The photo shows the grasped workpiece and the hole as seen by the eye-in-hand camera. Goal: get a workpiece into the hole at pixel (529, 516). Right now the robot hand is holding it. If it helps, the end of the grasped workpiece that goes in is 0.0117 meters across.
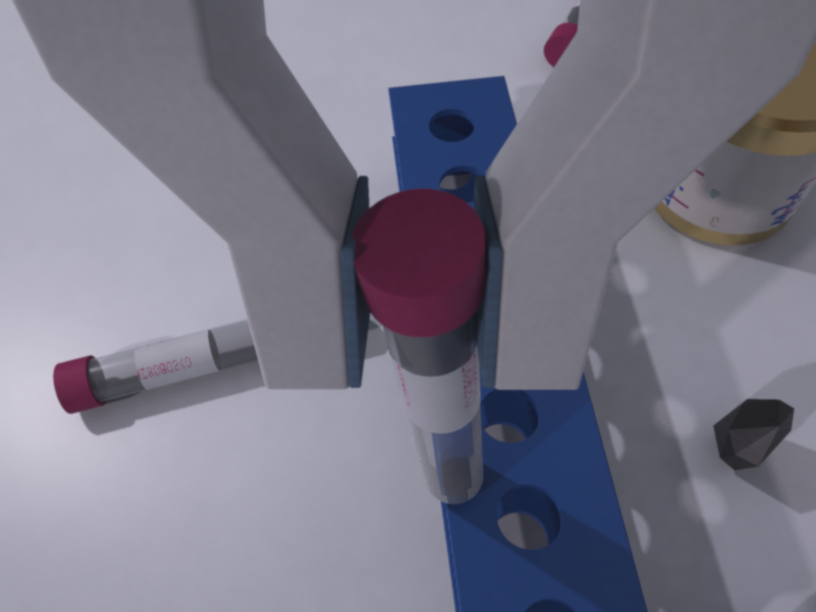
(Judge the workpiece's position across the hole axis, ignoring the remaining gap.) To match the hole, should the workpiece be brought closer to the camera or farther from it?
Closer

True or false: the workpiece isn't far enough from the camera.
False

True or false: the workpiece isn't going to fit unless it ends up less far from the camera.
True

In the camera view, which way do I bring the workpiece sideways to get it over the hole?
To the right

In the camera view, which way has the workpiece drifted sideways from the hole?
To the left

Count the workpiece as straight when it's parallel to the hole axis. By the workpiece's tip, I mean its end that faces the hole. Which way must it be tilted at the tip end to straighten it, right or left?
left
